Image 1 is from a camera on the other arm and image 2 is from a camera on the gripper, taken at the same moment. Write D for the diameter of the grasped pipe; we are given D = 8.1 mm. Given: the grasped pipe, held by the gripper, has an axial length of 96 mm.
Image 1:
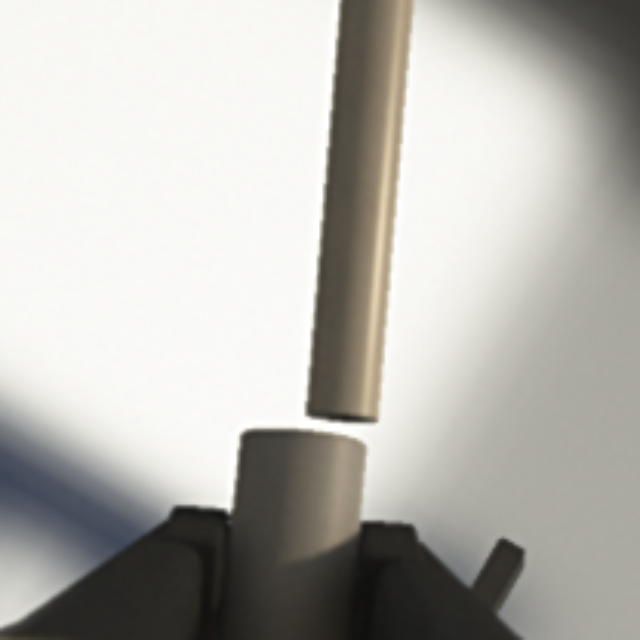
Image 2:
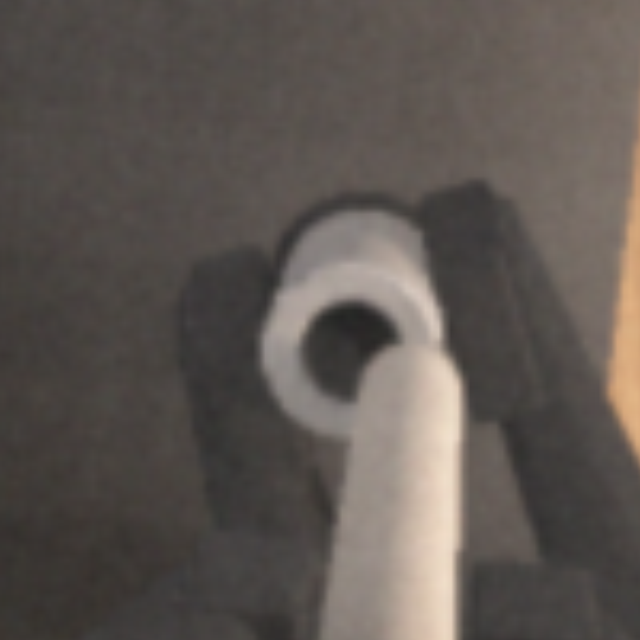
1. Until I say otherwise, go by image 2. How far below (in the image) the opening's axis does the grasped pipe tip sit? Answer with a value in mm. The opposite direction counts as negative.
2.9
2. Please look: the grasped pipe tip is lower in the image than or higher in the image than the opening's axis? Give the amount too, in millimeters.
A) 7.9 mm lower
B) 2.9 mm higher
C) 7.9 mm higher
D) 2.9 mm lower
D
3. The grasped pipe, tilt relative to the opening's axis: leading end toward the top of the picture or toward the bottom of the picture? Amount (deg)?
up, 2 degrees
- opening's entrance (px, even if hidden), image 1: (303, 438)
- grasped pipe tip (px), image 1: (341, 418)
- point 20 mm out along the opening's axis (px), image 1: (321, 262)
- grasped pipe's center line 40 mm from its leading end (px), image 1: (372, 54)
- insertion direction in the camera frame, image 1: [-0.10, 0.99, -0.06]
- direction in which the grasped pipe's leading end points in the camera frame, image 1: [-0.08, 1.00, -0.02]
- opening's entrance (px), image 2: (350, 353)
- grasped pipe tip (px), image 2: (410, 393)
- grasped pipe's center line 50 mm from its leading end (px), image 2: (391, 594)
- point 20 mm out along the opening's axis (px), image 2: (339, 407)
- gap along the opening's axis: 1.9 mm
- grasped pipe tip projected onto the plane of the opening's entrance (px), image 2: (410, 388)
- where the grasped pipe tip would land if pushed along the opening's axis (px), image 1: (339, 435)
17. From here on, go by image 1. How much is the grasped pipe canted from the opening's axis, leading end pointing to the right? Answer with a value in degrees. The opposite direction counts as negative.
1
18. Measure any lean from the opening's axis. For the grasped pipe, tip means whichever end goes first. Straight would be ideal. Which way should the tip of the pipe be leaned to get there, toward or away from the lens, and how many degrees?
Toward the lens, 2°
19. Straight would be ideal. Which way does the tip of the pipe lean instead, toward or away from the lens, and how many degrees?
Away from the lens, 2°
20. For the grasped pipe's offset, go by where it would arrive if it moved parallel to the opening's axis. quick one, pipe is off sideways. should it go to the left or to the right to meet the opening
to the left
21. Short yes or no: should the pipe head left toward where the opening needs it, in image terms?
Yes
